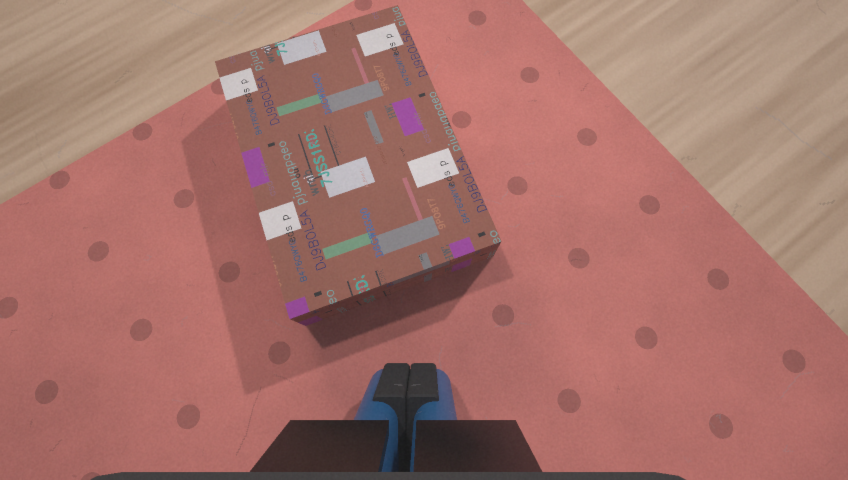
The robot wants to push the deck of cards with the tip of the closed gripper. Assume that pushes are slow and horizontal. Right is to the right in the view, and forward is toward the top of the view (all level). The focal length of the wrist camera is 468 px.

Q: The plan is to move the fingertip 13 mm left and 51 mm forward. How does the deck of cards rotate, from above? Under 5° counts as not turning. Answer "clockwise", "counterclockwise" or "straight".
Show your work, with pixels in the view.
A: The push goes from (410, 403) to (373, 242).
In the view, it goes mostly up.
The center of mass is at (353, 158). Projected to the push's height, it's at (355, 163).
The push's line passes through the center of mass.
Pushing up, through the center of mass, slides it with almost no turn.
Answer: straight

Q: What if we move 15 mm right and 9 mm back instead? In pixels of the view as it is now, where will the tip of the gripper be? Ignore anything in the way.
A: (461, 437)

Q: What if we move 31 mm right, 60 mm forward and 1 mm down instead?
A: (502, 216)

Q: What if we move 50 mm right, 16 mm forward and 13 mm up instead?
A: (584, 347)
